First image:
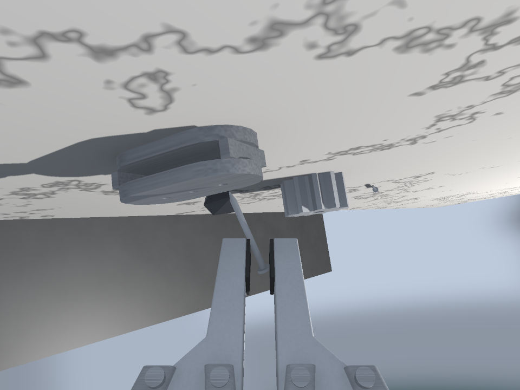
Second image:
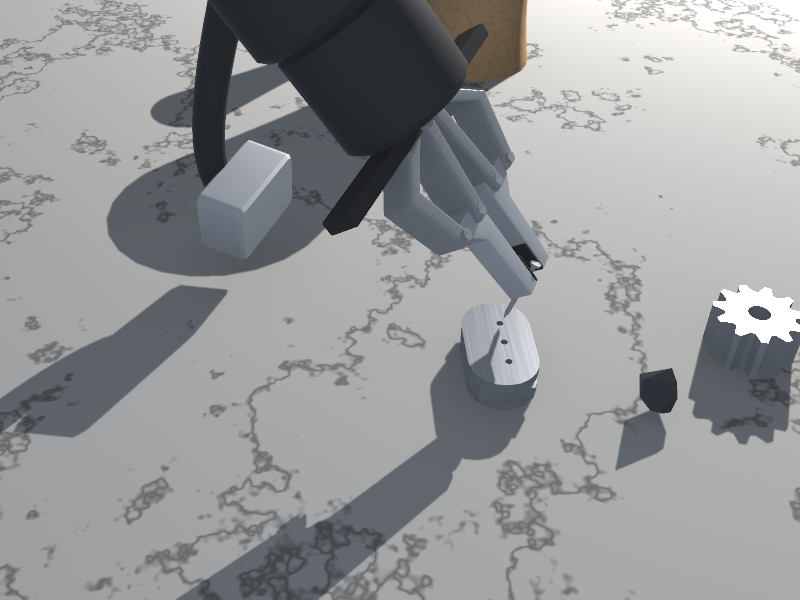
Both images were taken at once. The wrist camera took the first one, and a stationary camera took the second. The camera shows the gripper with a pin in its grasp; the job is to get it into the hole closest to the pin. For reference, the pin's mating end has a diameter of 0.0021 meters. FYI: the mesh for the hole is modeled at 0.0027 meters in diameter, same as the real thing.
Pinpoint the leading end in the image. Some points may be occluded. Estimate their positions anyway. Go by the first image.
[229, 191]

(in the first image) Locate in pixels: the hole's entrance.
[223, 184]

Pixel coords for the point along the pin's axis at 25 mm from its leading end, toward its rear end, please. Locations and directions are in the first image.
[260, 260]

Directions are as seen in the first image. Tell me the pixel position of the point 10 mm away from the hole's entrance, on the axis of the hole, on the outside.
[227, 215]

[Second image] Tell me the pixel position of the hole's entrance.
[499, 323]

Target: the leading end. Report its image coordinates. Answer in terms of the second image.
[503, 317]

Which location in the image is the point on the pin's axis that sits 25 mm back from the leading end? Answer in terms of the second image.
[531, 270]

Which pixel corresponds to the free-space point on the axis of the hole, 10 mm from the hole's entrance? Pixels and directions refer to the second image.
[501, 305]

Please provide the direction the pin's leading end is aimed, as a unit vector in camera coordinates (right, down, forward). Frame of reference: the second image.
[-0.39, 0.78, 0.49]

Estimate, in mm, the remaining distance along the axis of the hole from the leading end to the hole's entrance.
2.3 mm

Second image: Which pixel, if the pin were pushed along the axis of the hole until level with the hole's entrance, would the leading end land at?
[503, 321]

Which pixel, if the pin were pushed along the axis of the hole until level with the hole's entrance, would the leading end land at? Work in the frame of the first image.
[228, 184]

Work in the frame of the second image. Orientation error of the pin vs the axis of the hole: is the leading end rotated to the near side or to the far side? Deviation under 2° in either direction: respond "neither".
near side

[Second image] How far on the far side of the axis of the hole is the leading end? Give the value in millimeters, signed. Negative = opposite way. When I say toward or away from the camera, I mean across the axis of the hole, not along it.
+1.2

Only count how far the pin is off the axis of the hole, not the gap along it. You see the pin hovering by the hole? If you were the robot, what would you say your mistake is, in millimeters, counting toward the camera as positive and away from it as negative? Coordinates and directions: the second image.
-1.2 mm

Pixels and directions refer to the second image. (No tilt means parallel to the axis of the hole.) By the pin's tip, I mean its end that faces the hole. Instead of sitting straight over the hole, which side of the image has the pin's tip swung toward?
Left

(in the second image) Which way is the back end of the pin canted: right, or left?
It's canted right.

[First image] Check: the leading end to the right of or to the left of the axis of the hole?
right

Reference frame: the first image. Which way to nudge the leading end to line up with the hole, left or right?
left

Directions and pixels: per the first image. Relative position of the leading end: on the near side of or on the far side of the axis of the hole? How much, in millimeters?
far side, 1.0 mm

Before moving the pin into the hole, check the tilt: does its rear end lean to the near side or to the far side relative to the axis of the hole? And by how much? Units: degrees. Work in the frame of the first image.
far side, 17.3°
